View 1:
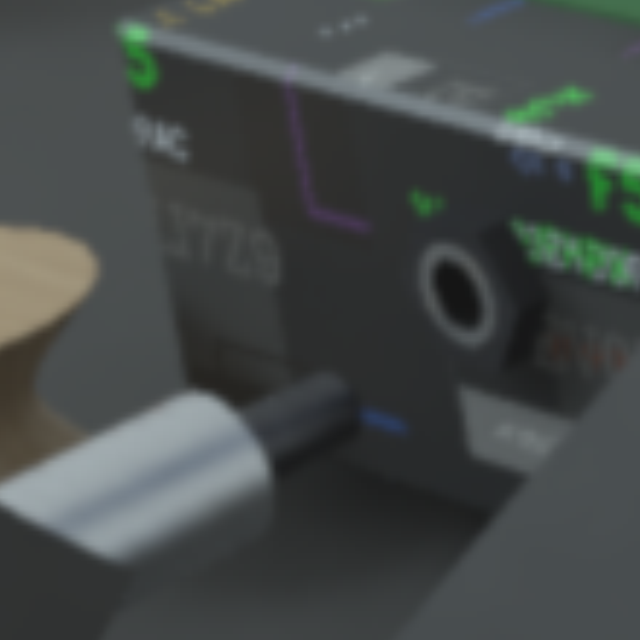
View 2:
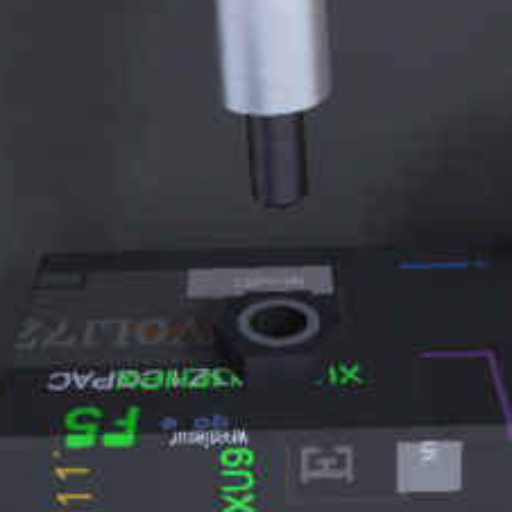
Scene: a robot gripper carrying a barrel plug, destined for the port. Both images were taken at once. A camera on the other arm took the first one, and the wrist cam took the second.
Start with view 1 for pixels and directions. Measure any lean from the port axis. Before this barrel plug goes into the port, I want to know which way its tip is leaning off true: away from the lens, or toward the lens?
Away from the lens

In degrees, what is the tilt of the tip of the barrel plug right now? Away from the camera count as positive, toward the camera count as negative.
+2.3°

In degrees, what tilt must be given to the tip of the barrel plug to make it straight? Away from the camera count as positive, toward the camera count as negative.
-2.3°

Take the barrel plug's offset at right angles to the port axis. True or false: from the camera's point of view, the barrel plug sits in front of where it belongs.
False

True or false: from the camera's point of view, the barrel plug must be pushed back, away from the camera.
False

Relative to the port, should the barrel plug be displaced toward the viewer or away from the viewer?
Toward the viewer

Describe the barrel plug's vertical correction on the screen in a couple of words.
Move it up

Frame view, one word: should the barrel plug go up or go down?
up
